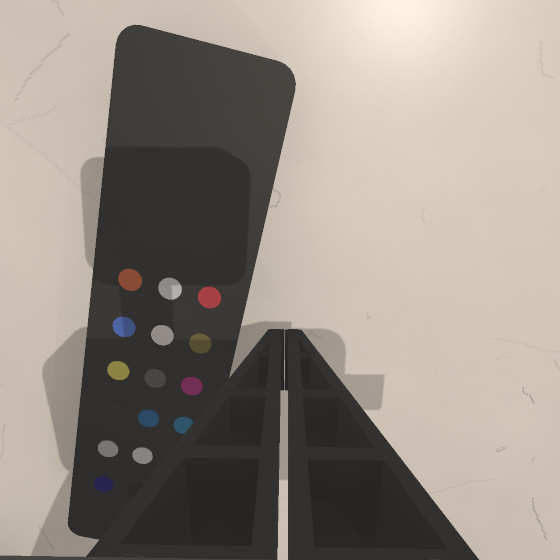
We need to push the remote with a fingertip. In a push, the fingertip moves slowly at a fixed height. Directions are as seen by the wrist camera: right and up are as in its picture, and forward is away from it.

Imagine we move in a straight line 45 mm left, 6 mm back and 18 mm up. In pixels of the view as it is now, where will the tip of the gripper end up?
(140, 279)

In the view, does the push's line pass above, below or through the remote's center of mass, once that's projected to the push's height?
Above it

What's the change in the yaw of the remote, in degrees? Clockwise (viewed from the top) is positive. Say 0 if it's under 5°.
-25
